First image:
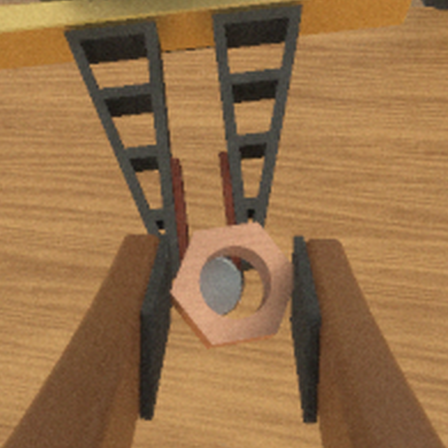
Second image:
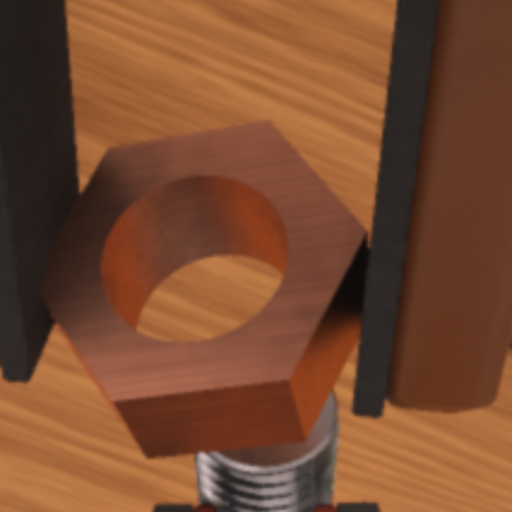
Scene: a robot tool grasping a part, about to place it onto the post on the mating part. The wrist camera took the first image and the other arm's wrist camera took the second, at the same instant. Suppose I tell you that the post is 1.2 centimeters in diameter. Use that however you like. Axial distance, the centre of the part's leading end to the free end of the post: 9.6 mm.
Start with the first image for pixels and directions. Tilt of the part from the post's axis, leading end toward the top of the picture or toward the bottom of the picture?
Down
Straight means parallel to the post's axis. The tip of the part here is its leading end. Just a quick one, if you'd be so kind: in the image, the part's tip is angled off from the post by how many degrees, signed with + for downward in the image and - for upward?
+10°
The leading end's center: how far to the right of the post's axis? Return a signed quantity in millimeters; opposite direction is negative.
3.2
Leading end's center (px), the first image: [228, 289]
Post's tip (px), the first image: [211, 287]
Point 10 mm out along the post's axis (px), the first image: [211, 289]
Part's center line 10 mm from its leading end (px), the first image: [235, 282]
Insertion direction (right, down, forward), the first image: [-0.02, 0.14, 0.99]
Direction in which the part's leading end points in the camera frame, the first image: [-0.13, 0.30, 0.94]
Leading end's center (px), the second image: [219, 329]
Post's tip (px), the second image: [264, 407]
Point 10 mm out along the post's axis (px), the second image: [263, 330]
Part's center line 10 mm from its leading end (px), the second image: [193, 258]
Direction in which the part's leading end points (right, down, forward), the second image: [0.25, 0.35, 0.90]
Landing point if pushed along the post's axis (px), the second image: [223, 402]
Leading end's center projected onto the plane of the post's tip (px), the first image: [228, 288]
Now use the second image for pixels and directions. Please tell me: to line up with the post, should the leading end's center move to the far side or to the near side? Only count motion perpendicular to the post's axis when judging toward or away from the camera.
Near side
